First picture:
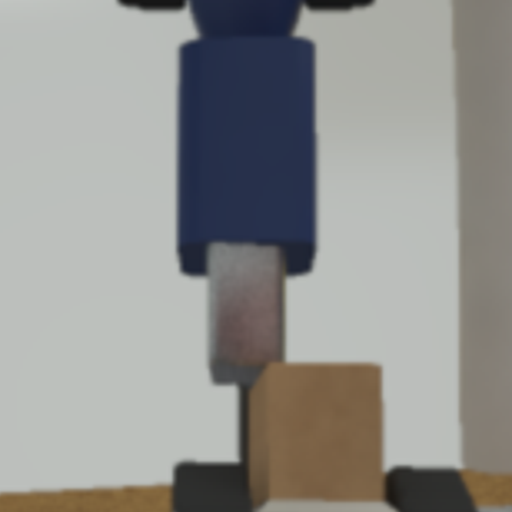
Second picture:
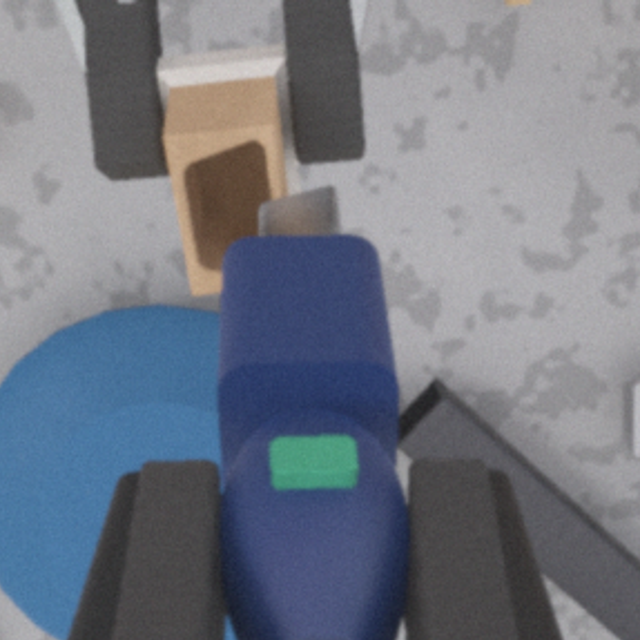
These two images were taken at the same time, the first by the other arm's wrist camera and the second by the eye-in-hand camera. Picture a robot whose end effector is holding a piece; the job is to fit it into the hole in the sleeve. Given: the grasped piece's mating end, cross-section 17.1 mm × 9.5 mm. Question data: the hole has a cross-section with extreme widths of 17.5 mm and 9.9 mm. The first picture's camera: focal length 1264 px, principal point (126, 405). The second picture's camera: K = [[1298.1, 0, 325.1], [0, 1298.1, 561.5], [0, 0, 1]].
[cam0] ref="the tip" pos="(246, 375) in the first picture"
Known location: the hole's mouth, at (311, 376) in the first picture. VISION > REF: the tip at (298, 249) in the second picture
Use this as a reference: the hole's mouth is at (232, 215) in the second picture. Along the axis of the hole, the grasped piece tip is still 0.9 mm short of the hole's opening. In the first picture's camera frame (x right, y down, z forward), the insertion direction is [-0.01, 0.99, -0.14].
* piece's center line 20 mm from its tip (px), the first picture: (246, 221)
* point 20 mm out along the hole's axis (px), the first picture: (310, 217)
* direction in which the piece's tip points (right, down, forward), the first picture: [-0.01, 0.99, -0.14]
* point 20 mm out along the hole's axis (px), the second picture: (229, 298)
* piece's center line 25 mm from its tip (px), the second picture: (304, 358)
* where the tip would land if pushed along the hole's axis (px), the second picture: (298, 246)
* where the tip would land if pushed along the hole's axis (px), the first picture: (246, 382)

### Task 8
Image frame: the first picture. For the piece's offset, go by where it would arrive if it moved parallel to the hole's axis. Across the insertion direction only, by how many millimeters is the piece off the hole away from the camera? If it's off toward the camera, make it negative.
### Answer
+4.0 mm

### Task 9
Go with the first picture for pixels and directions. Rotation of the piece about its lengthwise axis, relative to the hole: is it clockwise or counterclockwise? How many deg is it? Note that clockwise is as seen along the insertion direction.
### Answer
6 deg clockwise

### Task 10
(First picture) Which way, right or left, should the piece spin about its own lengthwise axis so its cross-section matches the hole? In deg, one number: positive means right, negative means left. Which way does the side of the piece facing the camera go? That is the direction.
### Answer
6

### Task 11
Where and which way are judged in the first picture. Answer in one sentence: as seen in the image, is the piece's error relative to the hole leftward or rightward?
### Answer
Its error is leftward.

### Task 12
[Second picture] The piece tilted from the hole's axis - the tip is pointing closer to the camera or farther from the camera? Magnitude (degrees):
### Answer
0 deg
